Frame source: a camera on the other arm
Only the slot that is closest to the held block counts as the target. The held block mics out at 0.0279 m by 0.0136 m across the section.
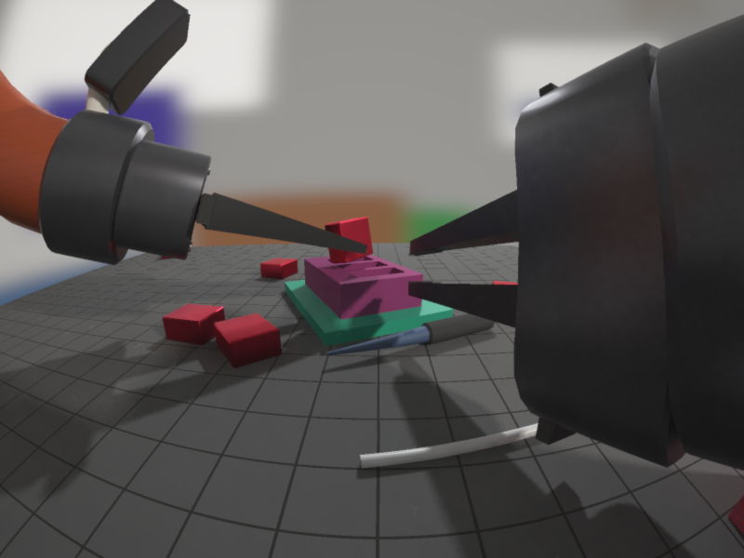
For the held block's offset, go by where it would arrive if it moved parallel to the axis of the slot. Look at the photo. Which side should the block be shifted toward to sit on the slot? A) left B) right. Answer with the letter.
B

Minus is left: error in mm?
-6.4 mm

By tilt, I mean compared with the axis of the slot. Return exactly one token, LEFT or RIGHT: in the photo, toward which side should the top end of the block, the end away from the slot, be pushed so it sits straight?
RIGHT
